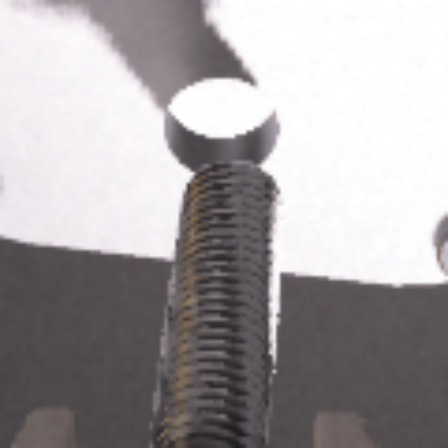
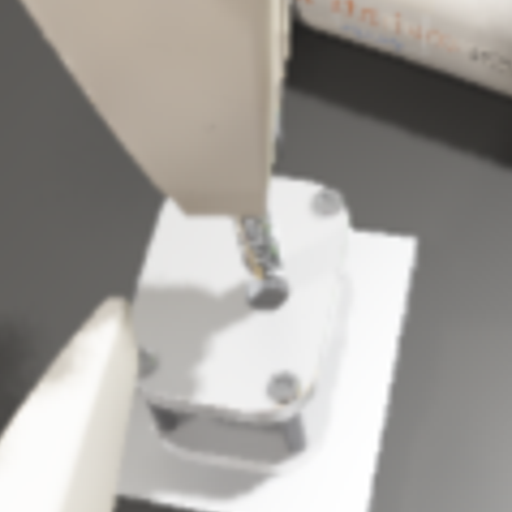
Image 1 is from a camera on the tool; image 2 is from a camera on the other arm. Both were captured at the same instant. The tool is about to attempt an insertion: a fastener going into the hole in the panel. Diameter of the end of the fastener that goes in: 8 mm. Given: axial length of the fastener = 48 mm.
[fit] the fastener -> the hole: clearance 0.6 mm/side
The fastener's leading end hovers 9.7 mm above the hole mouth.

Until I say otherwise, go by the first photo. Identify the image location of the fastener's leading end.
[233, 201]
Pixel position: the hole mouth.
[221, 129]
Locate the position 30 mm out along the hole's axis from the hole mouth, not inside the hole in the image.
[222, 357]
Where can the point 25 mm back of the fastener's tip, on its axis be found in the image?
[212, 403]
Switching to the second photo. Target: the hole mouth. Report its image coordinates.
[267, 291]
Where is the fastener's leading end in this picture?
[264, 263]
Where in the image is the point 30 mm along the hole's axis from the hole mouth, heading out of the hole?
[249, 207]
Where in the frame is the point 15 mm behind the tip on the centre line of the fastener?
[255, 224]
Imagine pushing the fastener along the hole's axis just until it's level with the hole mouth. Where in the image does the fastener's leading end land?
[269, 288]
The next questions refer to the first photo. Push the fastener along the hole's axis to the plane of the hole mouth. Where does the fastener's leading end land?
[232, 134]
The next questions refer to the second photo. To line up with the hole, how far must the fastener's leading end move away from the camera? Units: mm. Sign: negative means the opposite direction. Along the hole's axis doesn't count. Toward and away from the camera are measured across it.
-0.7
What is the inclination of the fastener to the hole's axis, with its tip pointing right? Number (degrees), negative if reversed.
+0.9
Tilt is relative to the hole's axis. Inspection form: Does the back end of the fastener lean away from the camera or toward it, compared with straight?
The back end leans 3.4° toward the camera.
